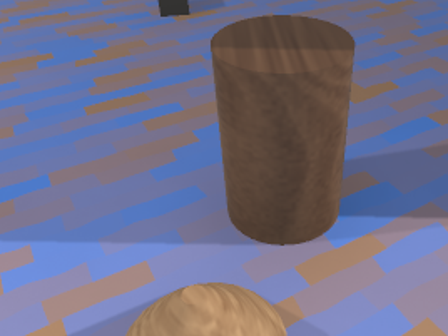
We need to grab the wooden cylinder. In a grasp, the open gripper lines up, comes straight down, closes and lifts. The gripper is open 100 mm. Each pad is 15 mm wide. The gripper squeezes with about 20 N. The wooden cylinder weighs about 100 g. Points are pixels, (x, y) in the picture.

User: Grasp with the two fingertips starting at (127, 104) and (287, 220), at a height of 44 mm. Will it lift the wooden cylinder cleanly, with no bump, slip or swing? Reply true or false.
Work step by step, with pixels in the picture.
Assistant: Way in: clear.
Between the pads: nothing. They close 5 mm to the side of it.
Answer: false
